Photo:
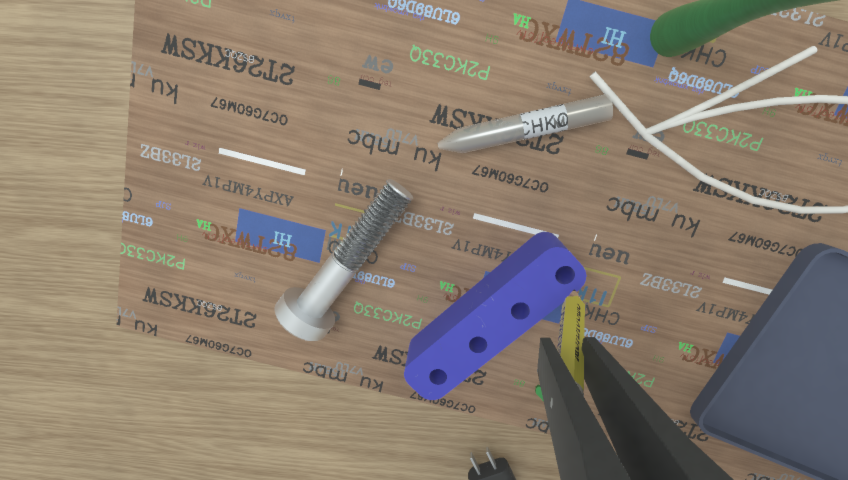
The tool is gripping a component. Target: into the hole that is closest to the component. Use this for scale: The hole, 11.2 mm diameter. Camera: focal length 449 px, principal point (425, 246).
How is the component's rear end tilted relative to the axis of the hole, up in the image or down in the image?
Down
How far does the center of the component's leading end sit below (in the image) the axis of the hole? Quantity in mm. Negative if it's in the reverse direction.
+1
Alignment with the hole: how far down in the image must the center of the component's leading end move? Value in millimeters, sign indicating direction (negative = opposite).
-1
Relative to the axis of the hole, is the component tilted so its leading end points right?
Yes
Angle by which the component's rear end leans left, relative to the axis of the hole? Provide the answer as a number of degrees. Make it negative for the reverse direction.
+16
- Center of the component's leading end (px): (574, 290)
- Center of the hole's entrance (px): (565, 275)
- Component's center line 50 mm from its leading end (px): (571, 337)
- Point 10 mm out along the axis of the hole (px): (569, 281)
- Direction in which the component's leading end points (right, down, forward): [0.32, -0.32, 0.89]
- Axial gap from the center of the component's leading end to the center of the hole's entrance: 22 mm
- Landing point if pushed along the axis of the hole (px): (564, 276)
